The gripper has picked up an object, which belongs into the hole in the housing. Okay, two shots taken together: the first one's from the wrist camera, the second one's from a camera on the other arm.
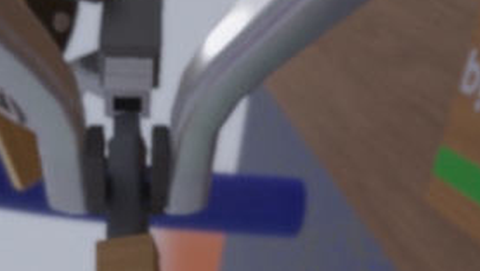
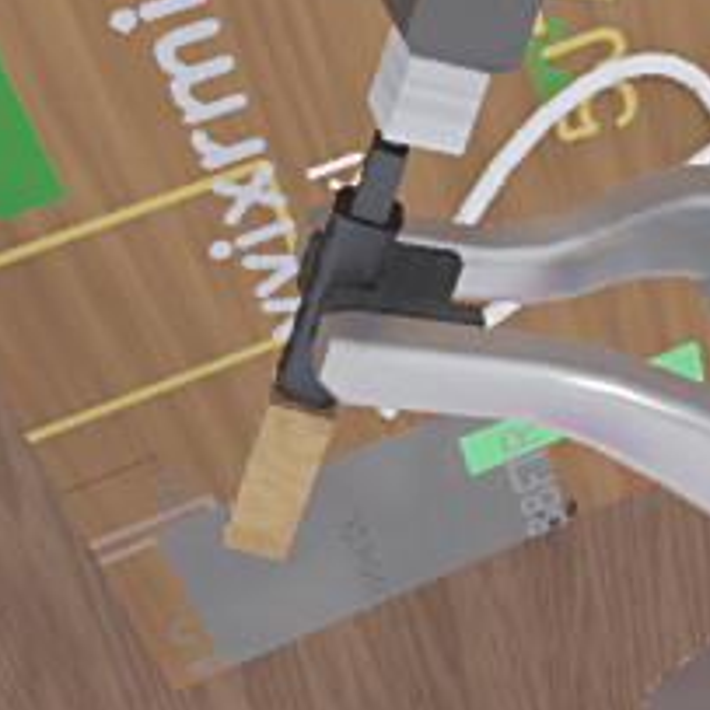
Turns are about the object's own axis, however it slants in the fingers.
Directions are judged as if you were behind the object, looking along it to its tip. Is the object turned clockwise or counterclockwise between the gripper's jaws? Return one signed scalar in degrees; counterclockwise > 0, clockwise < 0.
+13
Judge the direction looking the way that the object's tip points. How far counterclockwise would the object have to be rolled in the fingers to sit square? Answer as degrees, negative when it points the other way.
-13
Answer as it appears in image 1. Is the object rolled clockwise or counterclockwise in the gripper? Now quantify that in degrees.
counterclockwise, 13°
